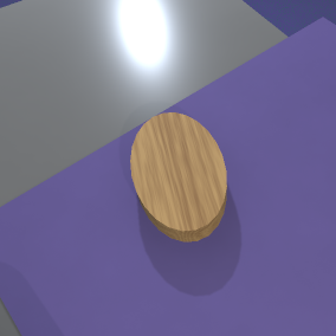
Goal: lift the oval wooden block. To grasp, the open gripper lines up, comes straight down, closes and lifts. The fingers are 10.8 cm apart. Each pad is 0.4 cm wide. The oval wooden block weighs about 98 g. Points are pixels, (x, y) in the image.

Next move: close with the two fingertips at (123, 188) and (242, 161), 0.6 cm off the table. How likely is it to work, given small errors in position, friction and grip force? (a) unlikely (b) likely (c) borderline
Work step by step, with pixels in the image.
Way in: clear.
The fingers overlap it by 1.5 cm from their tips.
Width at the pads: 7.9 cm
Once gripped, the pads press on it head-on.
Weight: about 98 g
Center of mass: (179, 172), 0.0 cm horizontally from the middle of where it's gripped
The pads can hold that.
Answer: b
